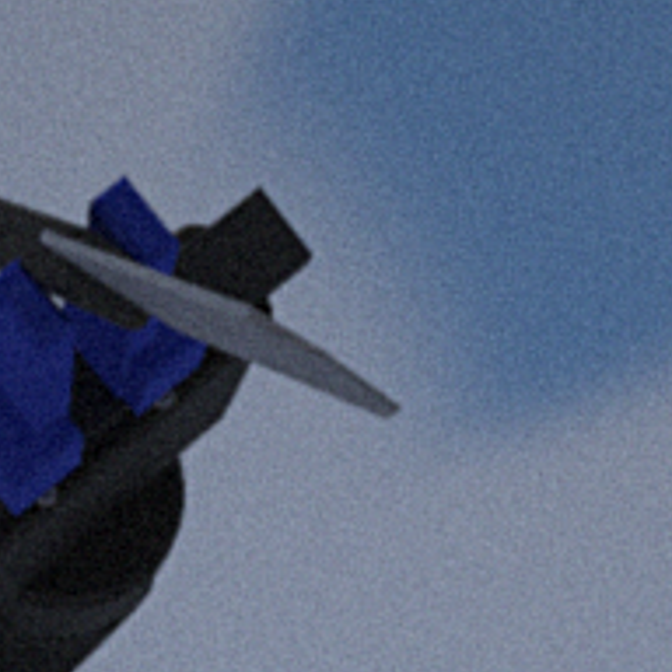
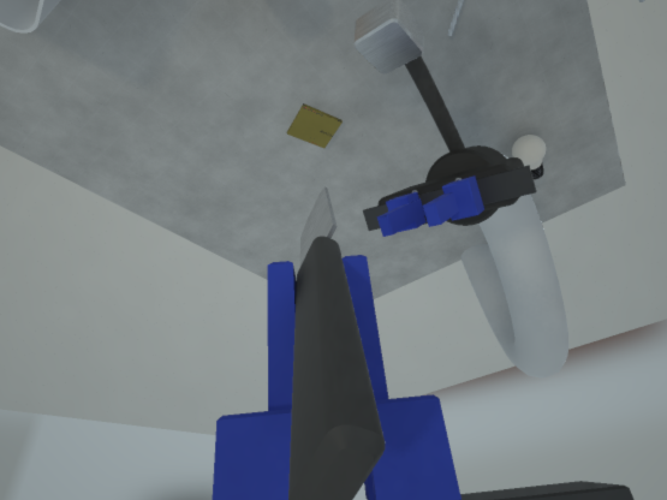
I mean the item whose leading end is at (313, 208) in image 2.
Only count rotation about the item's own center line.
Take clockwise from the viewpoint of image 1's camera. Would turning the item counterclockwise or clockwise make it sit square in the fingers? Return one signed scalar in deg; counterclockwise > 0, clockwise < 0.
-28.9
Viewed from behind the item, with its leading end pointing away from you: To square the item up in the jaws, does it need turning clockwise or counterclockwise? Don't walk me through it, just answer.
counterclockwise
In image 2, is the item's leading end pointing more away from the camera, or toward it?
away
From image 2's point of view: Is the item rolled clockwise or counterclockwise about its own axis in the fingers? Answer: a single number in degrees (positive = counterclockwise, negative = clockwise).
-28.9
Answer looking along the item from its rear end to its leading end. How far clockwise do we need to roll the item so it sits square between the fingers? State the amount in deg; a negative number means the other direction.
-28.9
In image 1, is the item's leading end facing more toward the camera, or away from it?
toward
